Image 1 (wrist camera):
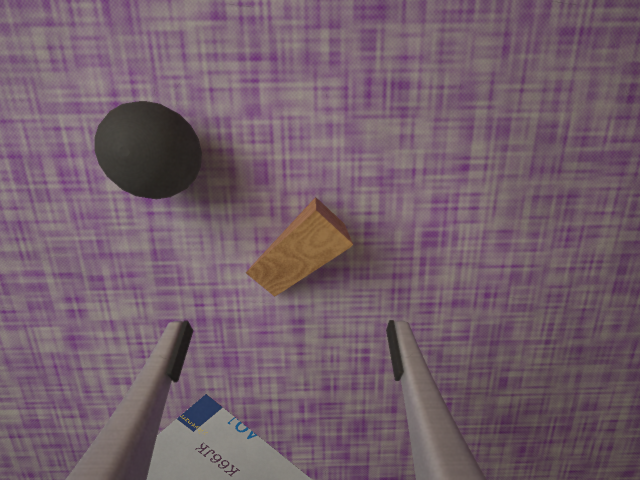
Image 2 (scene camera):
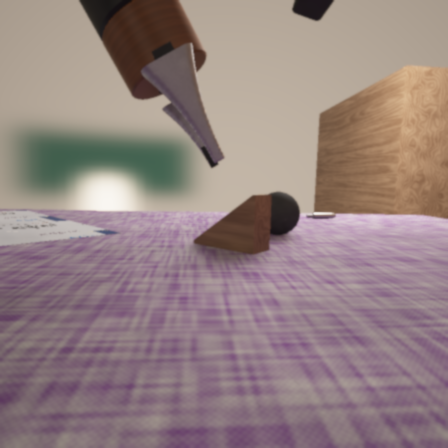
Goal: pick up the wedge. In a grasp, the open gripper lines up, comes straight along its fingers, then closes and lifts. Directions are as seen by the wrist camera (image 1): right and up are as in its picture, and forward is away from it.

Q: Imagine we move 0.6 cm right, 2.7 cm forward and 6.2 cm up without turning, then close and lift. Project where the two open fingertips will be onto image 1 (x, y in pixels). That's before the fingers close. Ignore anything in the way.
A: (226, 181) and (387, 181)

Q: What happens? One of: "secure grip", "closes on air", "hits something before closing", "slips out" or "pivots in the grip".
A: slips out

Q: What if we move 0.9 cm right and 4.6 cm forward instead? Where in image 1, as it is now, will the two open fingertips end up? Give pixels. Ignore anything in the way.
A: (242, 302) and (386, 301)

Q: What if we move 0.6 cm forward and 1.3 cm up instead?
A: (197, 288) and (384, 288)

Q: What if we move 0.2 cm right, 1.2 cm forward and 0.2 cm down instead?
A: (207, 323) and (386, 322)

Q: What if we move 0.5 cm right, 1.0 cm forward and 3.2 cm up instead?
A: (212, 245) and (393, 245)
